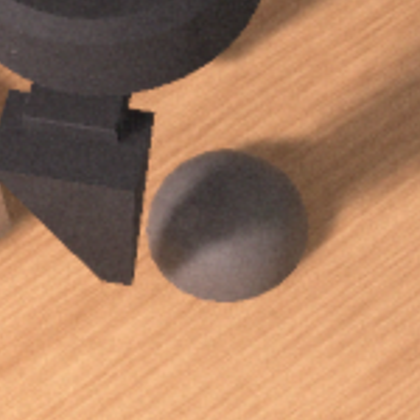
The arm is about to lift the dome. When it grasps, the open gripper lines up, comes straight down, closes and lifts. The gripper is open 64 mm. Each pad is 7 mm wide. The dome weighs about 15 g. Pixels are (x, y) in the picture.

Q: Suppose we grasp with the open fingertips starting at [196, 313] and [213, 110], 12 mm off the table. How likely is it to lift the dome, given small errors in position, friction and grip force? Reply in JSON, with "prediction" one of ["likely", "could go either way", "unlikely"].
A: {"prediction": "could go either way"}
